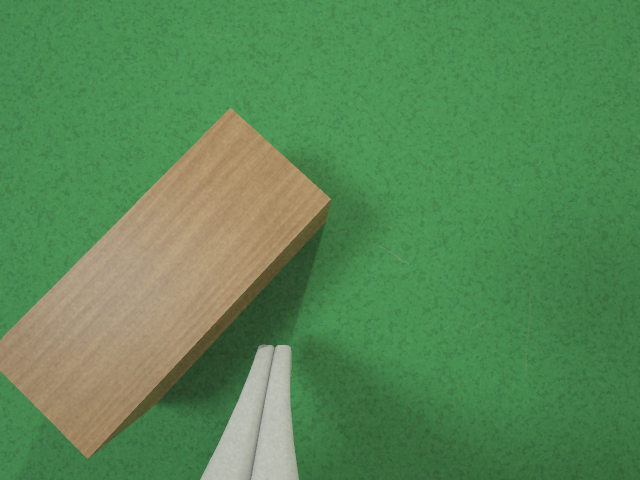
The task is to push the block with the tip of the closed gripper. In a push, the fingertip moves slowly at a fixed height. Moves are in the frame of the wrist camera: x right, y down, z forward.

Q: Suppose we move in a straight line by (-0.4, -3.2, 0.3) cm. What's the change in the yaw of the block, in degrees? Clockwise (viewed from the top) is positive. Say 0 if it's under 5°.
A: -18

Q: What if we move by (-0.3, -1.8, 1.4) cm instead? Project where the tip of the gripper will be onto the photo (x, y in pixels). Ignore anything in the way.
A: (270, 284)

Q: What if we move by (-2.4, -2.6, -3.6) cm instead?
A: (122, 272)
